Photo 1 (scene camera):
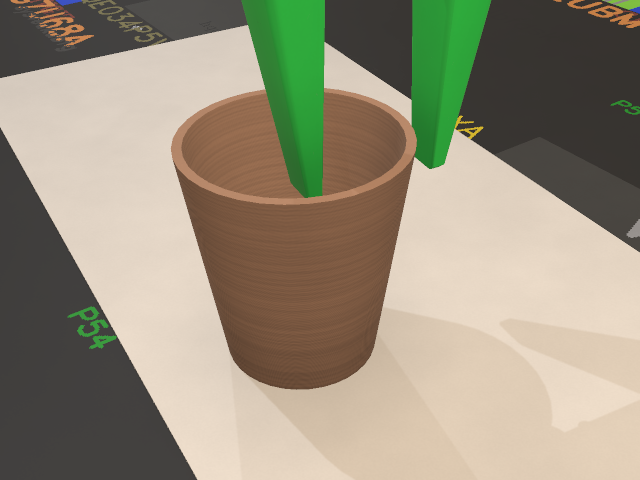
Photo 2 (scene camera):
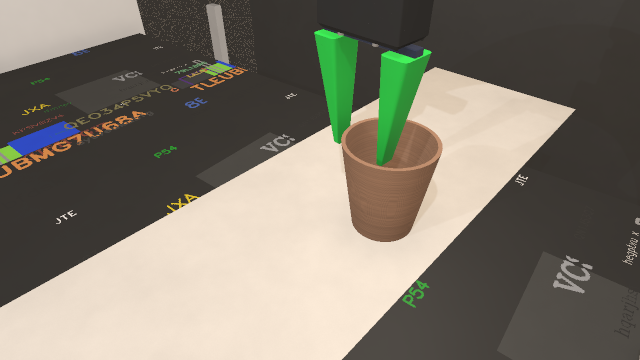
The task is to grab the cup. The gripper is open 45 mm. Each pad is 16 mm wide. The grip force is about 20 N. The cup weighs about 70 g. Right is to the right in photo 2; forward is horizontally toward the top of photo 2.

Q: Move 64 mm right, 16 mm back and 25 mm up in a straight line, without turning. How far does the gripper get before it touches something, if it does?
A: About 15 mm
